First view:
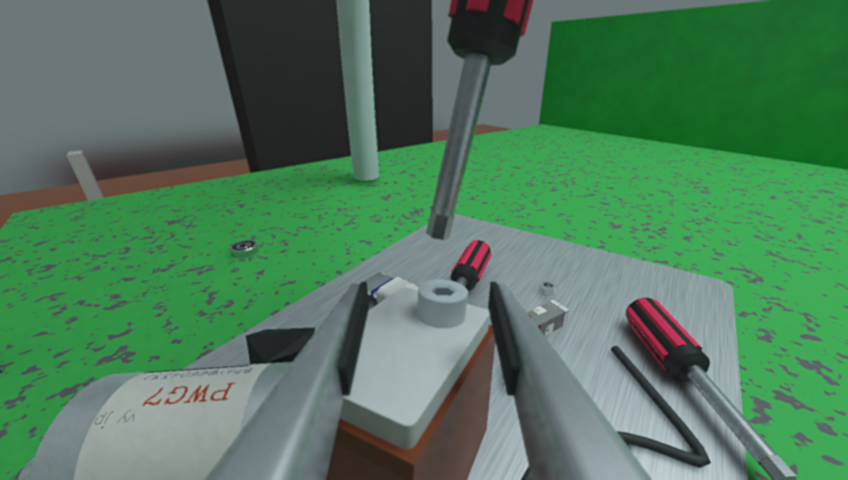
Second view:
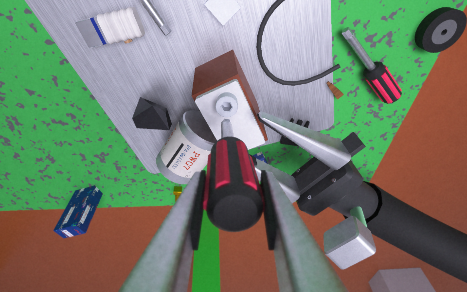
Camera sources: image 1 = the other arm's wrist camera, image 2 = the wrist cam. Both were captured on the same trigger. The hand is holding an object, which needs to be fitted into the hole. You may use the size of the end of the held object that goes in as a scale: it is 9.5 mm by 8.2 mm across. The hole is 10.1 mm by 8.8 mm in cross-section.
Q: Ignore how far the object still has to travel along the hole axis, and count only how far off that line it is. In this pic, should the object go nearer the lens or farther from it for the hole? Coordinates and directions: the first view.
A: Farther
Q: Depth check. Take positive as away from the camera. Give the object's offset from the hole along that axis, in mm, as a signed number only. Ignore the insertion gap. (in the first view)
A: -3.7
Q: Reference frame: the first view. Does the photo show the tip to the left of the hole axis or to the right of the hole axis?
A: Left
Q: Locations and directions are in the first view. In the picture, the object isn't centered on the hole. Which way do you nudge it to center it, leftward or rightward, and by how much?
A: Rightward, 4.0 mm
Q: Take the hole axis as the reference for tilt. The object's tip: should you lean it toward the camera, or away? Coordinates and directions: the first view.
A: away
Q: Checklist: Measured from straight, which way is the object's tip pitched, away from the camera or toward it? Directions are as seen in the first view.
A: The tip is pitched 3° toward the camera.
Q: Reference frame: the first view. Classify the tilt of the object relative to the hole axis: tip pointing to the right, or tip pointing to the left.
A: Left
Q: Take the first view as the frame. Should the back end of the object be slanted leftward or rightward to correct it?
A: It should be slanted leftward.
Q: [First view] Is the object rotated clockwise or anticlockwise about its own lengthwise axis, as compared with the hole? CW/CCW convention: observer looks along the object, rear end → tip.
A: Clockwise
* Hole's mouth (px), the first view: (443, 289)
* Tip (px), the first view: (437, 237)
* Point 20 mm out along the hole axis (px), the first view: (446, 245)
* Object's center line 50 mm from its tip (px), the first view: (467, 105)
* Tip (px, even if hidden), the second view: (226, 123)
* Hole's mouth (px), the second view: (226, 107)
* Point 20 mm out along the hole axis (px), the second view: (226, 115)
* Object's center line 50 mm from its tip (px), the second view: (228, 143)
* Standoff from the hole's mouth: 24.3 mm
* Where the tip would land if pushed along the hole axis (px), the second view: (226, 112)
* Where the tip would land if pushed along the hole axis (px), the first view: (433, 292)
